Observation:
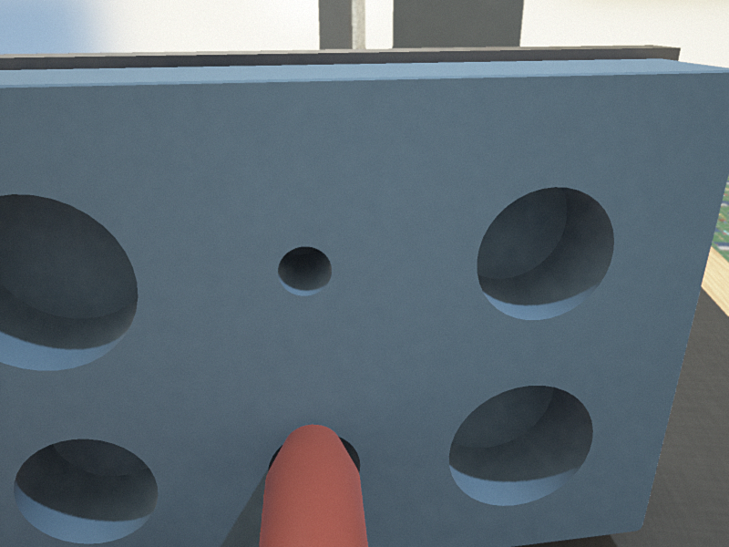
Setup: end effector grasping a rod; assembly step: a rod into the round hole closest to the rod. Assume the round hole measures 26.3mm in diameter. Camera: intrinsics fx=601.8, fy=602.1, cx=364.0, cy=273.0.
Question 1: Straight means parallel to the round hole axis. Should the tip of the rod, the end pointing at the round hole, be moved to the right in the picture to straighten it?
No
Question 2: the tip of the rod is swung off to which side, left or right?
right
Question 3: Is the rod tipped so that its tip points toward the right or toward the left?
Its tip points toward the right.
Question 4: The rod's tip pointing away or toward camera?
away
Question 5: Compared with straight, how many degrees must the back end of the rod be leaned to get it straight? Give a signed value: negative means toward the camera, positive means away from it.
+3°
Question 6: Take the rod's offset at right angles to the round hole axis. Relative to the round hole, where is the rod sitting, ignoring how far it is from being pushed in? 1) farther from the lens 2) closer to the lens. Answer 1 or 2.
2
